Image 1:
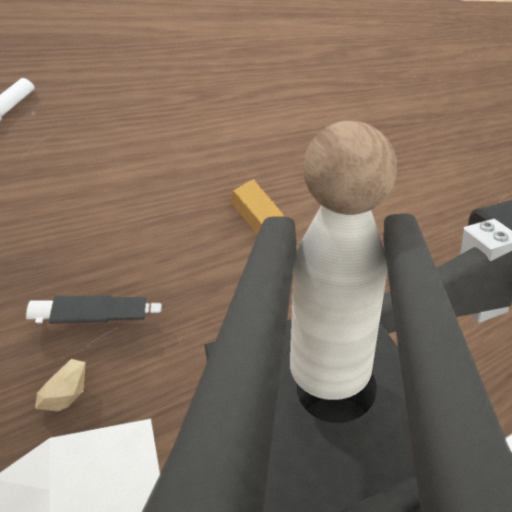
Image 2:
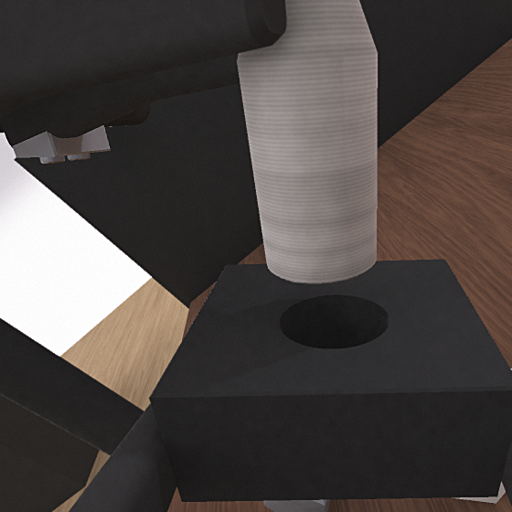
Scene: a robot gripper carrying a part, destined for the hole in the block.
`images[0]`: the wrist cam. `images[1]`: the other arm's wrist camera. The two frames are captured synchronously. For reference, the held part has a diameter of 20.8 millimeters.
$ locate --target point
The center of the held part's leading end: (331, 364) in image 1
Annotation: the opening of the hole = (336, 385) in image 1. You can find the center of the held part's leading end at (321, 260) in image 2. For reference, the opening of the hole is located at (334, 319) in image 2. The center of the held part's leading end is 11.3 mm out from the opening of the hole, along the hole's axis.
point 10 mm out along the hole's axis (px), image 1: (337, 358)
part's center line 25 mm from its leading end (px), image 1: (338, 286)
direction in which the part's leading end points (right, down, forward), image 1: [-0.07, 0.90, 0.43]
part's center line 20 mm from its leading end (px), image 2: (313, 148)
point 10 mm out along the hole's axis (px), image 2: (332, 272)
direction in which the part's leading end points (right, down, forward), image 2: [0.05, 0.84, 0.55]
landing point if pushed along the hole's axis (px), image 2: (324, 312)
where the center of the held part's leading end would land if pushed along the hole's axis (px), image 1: (330, 395)

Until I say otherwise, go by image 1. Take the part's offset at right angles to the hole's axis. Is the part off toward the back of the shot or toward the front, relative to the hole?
Toward the front

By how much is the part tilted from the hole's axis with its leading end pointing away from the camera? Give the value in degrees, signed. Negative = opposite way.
0

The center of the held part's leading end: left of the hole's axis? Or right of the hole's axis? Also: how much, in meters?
0.002 m left

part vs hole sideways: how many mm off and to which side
2 mm, left
